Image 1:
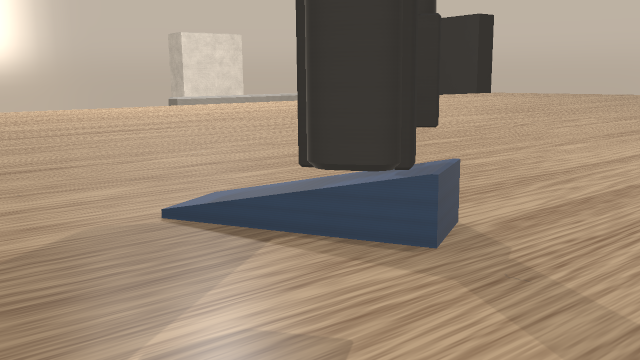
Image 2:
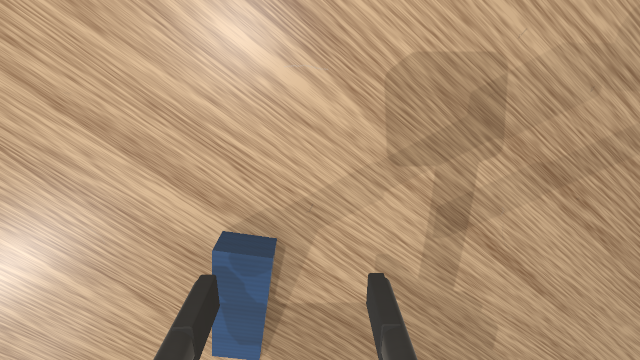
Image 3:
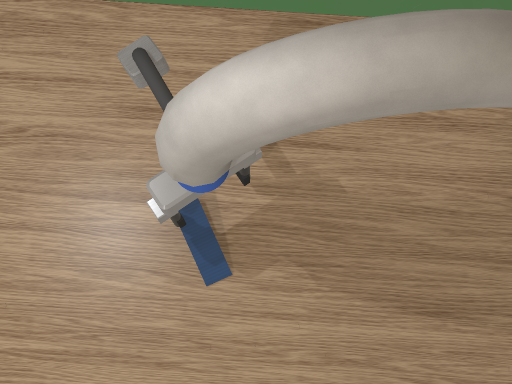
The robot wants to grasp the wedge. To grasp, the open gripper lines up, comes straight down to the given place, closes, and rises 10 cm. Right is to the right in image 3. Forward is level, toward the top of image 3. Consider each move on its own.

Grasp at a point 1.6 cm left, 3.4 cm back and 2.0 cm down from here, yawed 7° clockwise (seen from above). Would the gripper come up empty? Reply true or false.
false

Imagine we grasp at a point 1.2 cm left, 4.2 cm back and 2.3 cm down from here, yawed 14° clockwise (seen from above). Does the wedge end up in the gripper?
Yes

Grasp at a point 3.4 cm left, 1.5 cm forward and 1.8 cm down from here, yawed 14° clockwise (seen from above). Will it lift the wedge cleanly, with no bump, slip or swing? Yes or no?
No

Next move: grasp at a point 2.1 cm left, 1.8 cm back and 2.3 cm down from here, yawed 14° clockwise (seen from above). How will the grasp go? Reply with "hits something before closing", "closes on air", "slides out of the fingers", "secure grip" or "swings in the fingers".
secure grip

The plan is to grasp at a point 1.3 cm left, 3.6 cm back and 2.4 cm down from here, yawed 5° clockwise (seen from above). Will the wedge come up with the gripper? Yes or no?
Yes

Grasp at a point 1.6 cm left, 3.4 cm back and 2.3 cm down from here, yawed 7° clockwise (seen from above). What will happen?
It's held firmly, and lifts cleanly.

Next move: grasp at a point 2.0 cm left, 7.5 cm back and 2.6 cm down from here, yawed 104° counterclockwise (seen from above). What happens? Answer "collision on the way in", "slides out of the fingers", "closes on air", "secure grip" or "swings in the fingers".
slides out of the fingers

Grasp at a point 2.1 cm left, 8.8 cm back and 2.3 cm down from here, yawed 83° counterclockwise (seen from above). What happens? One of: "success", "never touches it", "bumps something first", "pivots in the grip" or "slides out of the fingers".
never touches it

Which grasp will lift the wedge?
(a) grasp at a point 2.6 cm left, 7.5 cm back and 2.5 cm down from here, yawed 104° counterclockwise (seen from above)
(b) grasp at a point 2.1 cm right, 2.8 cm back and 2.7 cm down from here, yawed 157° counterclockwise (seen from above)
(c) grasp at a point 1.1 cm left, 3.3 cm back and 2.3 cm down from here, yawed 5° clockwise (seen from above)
(c)

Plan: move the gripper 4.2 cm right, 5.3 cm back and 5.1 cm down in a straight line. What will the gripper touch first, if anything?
The wedge
